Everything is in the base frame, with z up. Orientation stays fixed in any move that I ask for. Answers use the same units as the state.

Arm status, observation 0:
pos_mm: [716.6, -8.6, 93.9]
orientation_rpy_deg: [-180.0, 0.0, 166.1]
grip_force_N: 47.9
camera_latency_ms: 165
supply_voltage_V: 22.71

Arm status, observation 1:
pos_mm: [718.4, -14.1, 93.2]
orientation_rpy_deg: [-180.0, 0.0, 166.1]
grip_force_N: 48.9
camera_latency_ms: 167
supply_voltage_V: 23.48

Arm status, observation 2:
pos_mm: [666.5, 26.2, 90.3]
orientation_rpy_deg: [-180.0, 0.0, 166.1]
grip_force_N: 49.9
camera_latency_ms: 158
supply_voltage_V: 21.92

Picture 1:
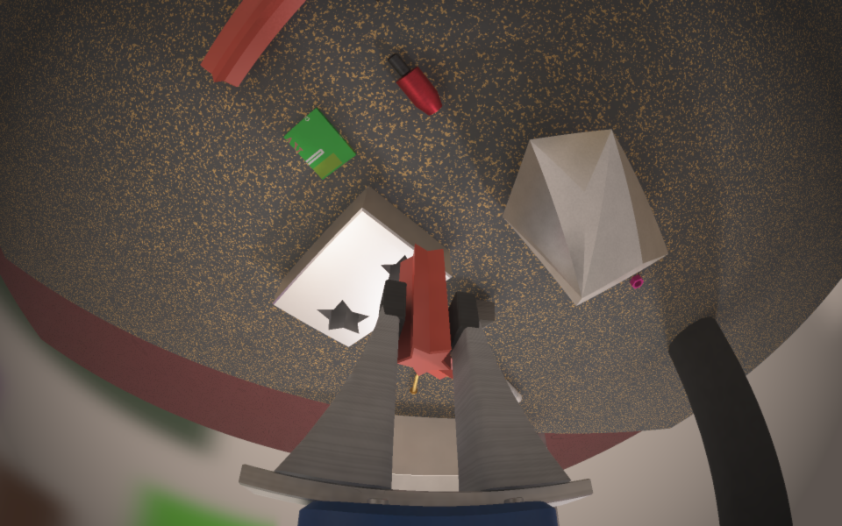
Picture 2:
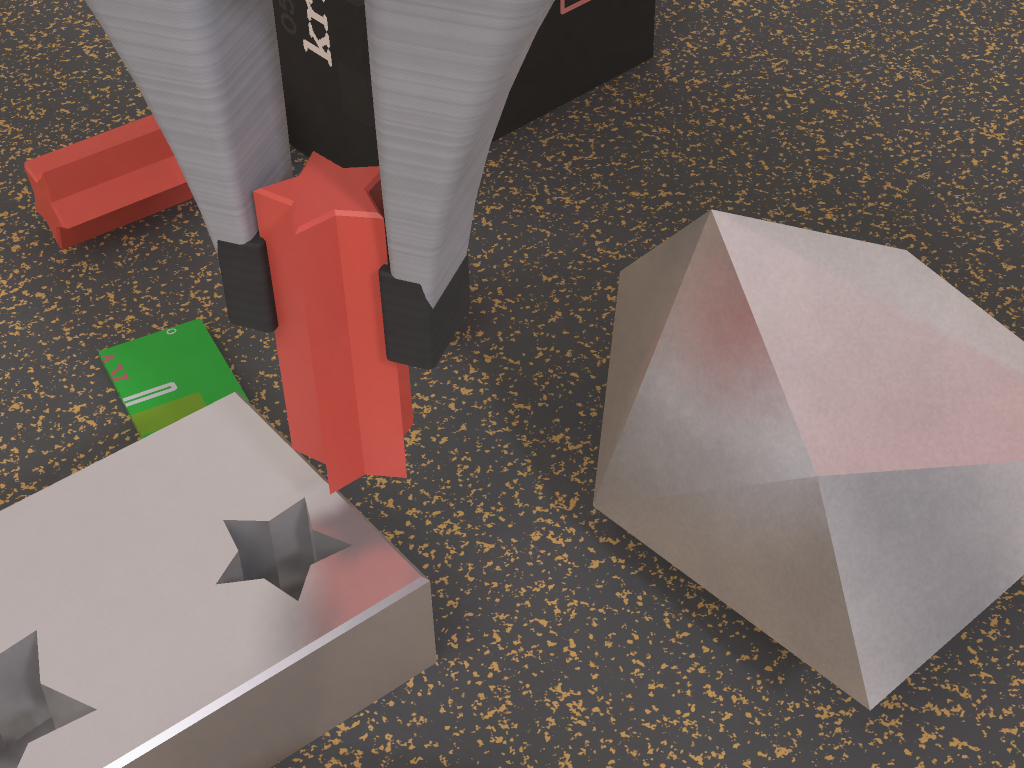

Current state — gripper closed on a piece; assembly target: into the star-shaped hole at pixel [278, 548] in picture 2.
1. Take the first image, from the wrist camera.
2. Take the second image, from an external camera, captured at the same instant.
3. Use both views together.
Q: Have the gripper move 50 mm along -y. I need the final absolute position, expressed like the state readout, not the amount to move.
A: [666.5, -23.8, 90.3]
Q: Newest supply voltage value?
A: 21.92 V
